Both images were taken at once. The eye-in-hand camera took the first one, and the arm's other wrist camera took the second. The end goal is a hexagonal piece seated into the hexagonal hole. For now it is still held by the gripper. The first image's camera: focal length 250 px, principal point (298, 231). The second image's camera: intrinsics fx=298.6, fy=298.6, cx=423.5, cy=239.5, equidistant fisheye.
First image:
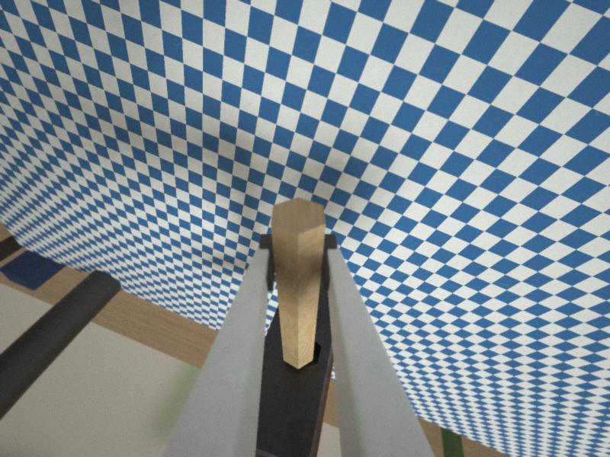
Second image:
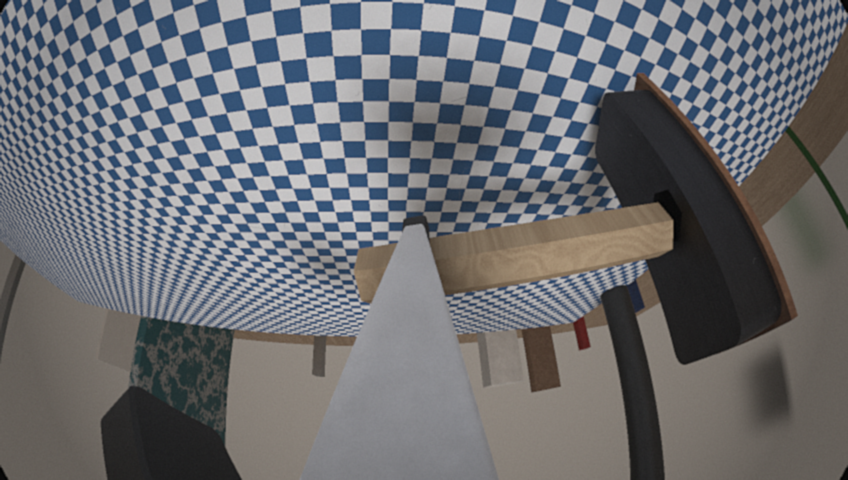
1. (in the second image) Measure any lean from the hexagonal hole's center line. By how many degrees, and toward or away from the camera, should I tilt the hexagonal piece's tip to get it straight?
4 degrees, toward the camera.
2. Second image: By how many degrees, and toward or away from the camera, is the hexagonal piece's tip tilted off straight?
4 degrees, away from the camera.
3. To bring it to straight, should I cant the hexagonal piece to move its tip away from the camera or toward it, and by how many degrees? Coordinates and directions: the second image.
Tip toward the camera, 4°
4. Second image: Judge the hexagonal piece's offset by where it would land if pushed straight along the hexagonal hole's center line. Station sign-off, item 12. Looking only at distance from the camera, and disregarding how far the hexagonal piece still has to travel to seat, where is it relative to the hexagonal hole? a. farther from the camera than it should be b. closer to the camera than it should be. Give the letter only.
a
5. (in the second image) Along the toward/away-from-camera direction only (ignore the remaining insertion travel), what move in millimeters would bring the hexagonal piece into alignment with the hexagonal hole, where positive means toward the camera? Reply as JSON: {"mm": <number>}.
{"mm": 1.9}
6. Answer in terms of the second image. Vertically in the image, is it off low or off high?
Low
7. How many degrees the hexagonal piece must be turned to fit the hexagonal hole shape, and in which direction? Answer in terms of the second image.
16° clockwise
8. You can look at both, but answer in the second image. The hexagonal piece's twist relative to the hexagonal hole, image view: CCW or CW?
CCW
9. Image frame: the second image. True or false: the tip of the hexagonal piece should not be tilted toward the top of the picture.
False
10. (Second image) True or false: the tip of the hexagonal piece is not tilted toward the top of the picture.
True
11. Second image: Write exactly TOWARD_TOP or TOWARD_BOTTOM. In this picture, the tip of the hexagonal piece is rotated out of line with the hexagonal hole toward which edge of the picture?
TOWARD_BOTTOM
